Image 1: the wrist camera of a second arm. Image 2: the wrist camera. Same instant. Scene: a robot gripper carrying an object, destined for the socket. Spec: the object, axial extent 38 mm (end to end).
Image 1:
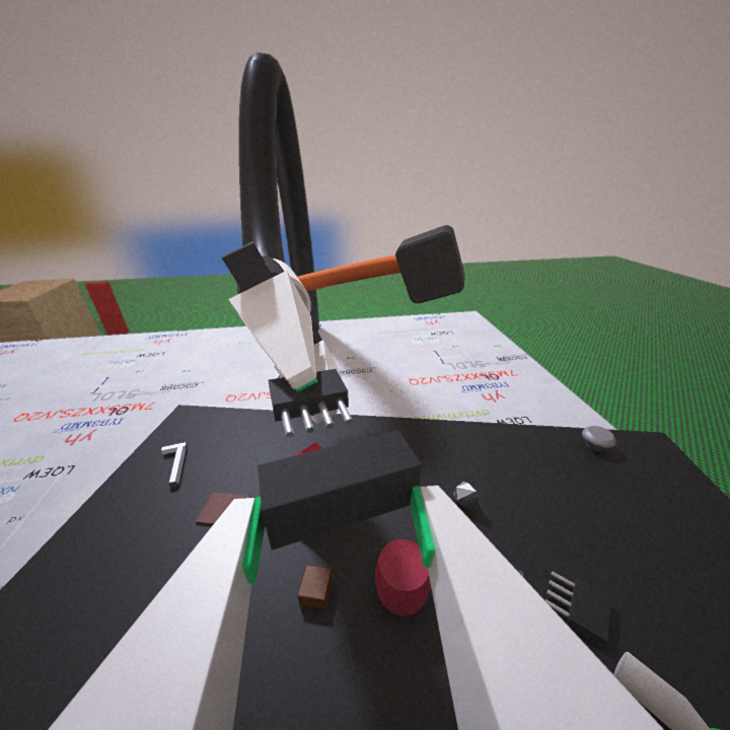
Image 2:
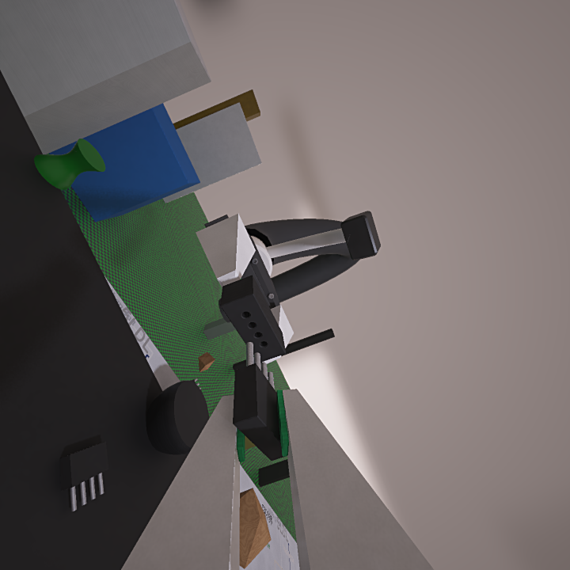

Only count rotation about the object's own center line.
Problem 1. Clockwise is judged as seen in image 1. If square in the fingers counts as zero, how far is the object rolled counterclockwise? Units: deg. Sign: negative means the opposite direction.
-22.0
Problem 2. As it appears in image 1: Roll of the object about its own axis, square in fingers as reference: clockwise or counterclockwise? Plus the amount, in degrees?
22.0° clockwise
